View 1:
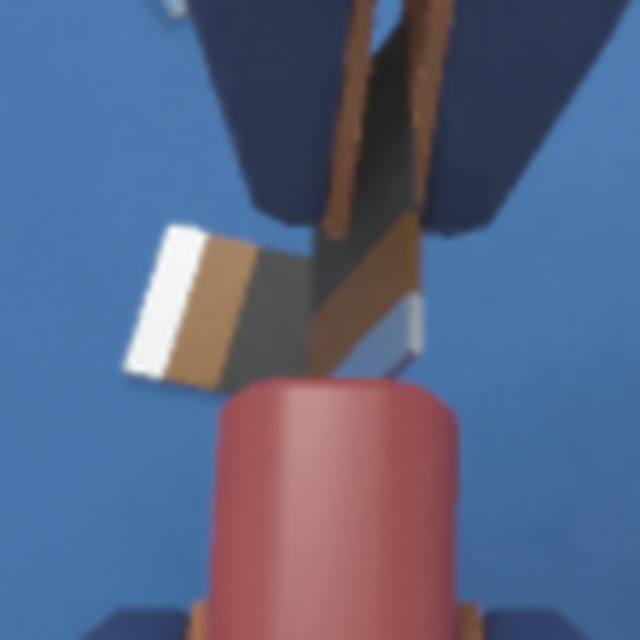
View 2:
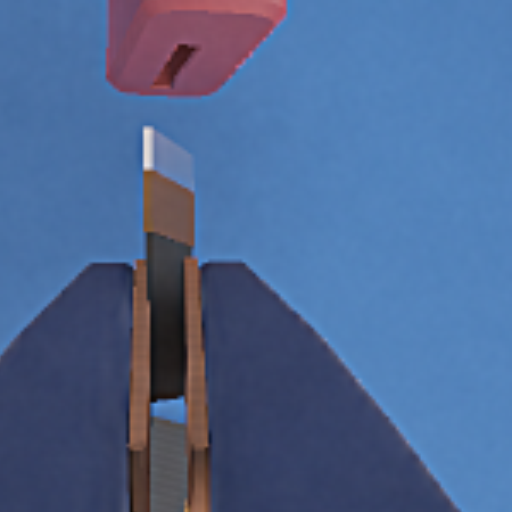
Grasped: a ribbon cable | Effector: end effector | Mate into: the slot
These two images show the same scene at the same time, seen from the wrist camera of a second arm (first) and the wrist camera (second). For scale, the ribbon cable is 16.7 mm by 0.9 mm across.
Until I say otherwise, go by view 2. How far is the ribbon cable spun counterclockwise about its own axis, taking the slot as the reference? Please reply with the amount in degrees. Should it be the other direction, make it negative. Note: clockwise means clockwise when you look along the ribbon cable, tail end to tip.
24.4
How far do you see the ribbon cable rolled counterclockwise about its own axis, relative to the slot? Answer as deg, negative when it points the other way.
24.4
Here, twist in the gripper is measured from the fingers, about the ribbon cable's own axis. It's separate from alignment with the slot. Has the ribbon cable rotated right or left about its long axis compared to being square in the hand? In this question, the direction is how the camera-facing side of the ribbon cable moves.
left
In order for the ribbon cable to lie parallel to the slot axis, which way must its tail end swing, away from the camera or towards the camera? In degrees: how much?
0.3 deg towards
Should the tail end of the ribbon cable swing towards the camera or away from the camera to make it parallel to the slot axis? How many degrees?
0.3 deg towards
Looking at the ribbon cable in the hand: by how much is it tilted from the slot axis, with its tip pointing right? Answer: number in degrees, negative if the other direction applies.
-1.5
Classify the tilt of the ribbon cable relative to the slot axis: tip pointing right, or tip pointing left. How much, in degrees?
1.5 deg left
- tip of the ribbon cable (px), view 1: (362, 403)
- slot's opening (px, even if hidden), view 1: (354, 514)
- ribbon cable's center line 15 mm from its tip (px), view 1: (361, 205)
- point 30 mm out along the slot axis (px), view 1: (365, 118)
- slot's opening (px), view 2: (174, 68)
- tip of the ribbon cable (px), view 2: (169, 143)
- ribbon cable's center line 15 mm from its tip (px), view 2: (171, 290)
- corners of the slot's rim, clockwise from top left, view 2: (180, 45), (198, 46), (168, 88), (152, 87)
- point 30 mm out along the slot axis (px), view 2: (169, 362)
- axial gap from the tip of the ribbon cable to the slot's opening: 7.9 mm
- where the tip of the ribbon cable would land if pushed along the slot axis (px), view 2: (171, 68)
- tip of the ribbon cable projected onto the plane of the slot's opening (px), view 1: (359, 514)
